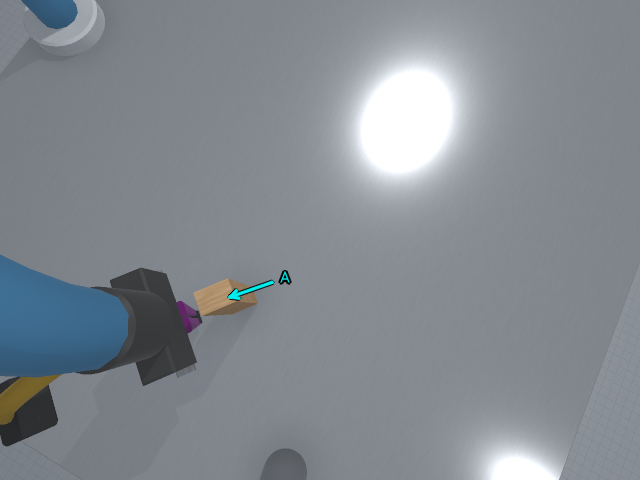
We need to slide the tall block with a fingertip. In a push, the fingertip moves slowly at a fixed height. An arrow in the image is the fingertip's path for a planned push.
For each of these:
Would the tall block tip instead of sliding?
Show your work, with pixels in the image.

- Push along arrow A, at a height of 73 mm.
Center of mass: (230, 298)
Path: (272, 282) to (230, 297)
The push is 73 mm up, and the edge of the base is 15 mm past the center of mass.
Tipping takes table friction over about 0.2, and most tables have more.
Answer: Yes
